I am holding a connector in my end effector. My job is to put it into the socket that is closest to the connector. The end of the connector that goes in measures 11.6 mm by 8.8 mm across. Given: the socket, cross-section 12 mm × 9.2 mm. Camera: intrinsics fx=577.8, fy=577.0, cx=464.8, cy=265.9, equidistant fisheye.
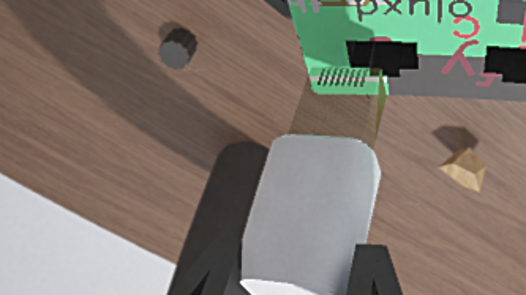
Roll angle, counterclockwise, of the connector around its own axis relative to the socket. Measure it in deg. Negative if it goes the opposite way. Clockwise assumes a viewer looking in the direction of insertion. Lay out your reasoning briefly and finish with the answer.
Across its tip, its midline runs from [316, 79] to [384, 81]
Matched to the socket, that would run from [315, 77] to [384, 83]
So it's rolled about 4° counterclockwise
So: 4
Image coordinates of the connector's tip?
[349, 80]
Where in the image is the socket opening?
[382, 55]
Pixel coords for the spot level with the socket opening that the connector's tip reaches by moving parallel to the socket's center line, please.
[355, 51]
